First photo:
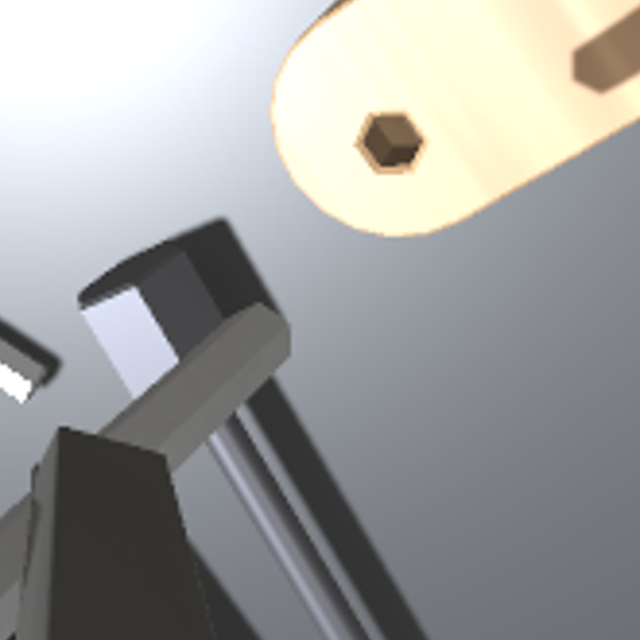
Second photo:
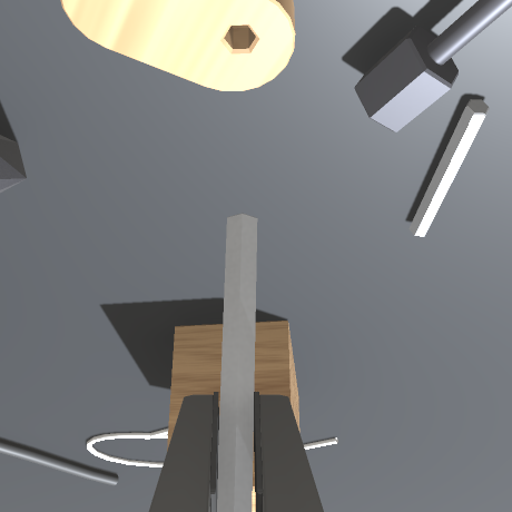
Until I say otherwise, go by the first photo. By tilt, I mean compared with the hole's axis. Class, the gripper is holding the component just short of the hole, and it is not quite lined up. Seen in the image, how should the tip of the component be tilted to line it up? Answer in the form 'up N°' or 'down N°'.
up 4°
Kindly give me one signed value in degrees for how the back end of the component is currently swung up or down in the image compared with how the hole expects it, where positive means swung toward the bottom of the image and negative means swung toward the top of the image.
-4°
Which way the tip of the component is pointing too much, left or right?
It points too much to the right.
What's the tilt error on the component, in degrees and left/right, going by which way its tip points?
6° right
